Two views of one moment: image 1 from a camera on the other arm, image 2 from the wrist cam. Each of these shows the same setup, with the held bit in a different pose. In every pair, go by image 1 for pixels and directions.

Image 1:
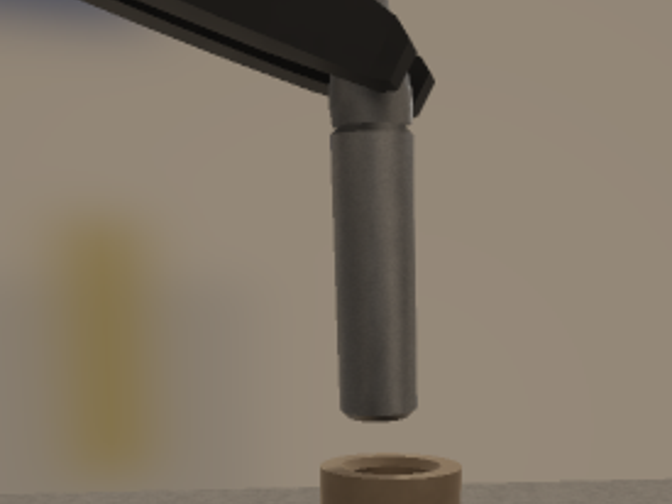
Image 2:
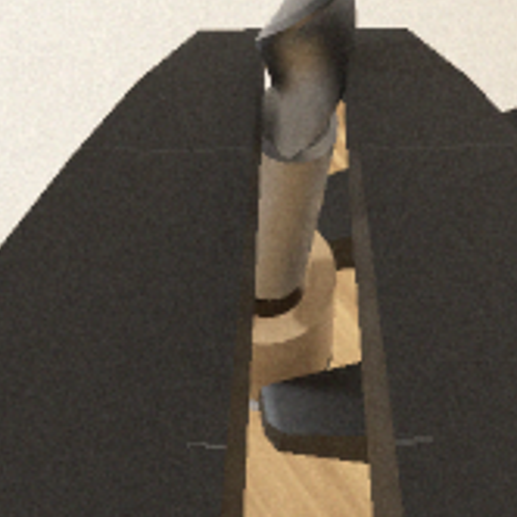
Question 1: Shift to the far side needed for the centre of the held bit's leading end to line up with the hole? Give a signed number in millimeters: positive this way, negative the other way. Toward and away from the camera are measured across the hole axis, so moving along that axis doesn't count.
0

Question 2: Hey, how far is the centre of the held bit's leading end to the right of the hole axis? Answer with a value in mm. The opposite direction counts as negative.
-2

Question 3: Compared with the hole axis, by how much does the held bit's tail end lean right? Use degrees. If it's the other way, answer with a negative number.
-2

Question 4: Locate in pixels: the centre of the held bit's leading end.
(378, 415)

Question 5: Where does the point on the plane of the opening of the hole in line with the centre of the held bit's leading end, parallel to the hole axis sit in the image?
(378, 464)

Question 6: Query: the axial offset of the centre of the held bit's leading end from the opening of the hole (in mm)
6 mm

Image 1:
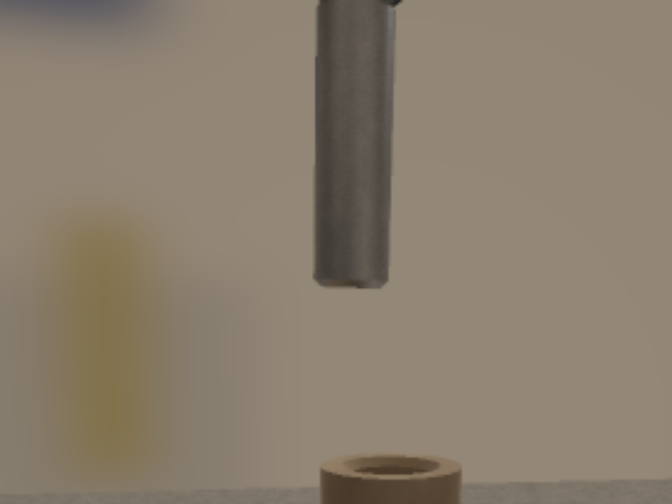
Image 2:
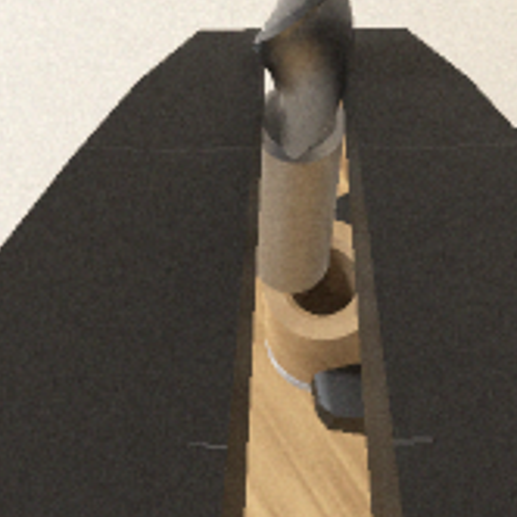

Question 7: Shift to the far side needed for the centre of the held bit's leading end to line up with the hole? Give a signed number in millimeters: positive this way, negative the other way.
-5

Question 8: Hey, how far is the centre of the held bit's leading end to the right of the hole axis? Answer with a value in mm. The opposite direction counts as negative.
-5

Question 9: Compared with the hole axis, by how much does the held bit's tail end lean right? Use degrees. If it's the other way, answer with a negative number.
1

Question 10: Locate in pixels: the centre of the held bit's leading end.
(350, 287)

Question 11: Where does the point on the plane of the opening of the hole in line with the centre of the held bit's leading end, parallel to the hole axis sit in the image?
(350, 456)

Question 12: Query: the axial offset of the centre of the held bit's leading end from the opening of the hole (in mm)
21 mm

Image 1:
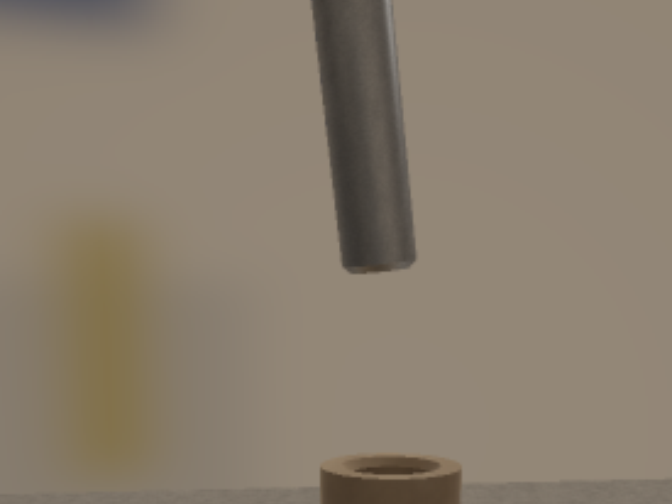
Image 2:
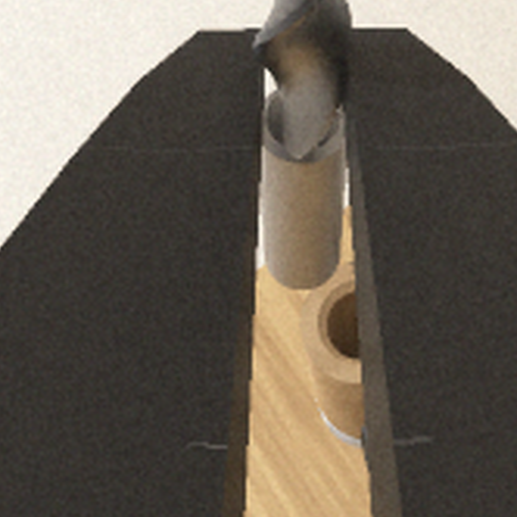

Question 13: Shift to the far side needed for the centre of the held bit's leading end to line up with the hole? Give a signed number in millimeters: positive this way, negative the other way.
-6

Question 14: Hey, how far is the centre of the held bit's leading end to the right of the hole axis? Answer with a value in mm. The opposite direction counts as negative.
-1

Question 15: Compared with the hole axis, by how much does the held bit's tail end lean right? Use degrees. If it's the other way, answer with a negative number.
-6

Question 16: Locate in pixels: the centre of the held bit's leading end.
(380, 270)

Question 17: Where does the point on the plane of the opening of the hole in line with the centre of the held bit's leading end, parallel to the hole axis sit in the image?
(379, 456)

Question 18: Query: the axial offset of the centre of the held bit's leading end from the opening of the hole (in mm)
23 mm

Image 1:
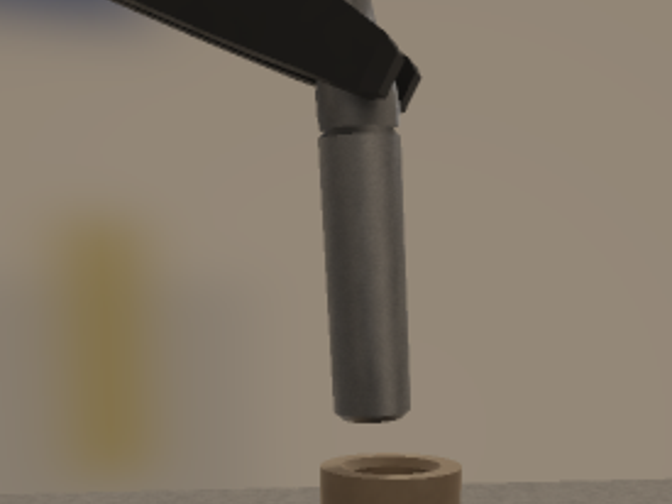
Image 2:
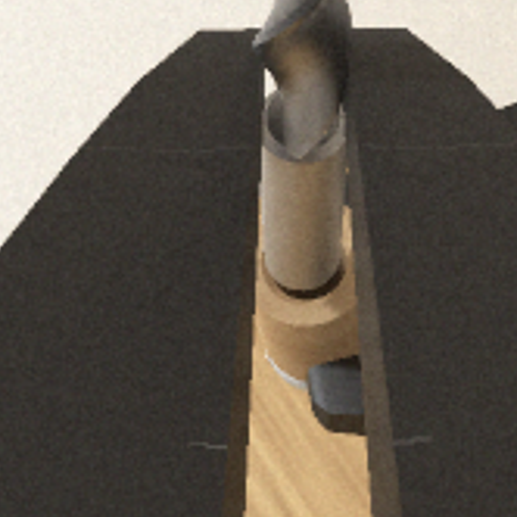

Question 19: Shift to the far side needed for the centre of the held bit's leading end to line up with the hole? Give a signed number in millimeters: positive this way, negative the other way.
-1

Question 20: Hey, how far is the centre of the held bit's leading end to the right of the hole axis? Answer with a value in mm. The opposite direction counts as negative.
-2

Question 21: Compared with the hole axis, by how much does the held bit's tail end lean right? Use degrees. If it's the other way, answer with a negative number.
-3

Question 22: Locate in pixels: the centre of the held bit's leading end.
(372, 416)

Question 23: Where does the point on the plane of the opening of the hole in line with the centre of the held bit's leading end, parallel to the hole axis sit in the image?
(372, 464)

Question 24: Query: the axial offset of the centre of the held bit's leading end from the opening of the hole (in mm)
6 mm
